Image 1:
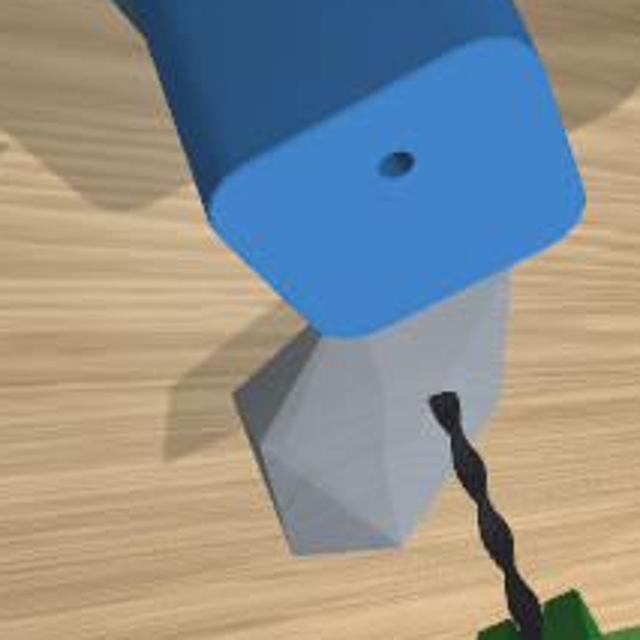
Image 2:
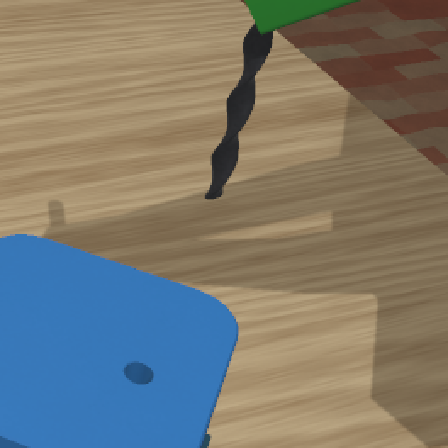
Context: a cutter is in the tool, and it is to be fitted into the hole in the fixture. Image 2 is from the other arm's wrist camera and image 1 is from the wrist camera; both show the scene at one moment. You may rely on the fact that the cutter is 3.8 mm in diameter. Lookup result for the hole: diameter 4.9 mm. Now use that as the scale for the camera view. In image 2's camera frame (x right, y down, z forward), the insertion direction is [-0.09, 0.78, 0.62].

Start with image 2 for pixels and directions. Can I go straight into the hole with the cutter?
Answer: No. Shift the cutter 4 mm left and 5 mm towards the camera. Then push it straight in.
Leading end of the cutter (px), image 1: (441, 395)
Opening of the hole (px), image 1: (396, 166)
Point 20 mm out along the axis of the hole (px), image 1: (446, 288)
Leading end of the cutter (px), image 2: (214, 194)
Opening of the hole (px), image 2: (139, 372)
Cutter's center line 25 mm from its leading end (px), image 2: (256, 45)
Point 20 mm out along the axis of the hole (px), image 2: (161, 283)
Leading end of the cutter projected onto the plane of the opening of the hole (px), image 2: (168, 360)
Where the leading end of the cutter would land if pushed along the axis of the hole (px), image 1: (352, 168)
